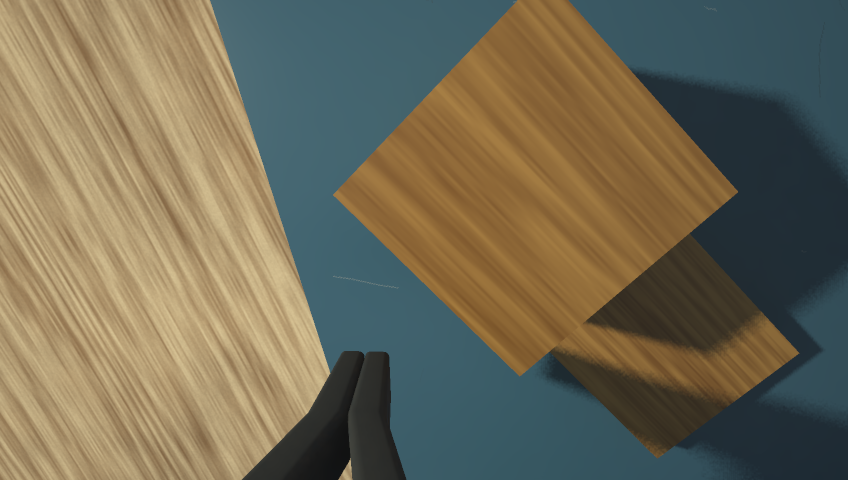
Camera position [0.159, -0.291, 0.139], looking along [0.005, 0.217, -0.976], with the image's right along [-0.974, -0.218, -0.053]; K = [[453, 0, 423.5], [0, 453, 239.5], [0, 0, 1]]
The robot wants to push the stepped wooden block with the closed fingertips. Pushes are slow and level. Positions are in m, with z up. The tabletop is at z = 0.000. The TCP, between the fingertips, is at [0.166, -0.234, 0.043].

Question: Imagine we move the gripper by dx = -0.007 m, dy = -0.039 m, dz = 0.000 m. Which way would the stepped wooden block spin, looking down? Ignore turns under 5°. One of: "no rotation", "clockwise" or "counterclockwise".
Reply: clockwise

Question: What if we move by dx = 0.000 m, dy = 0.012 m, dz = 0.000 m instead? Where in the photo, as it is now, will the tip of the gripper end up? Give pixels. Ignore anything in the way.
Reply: [356, 421]

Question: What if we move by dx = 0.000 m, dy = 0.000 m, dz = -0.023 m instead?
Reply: [380, 335]

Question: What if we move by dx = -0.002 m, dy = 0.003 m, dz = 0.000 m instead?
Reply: [370, 387]
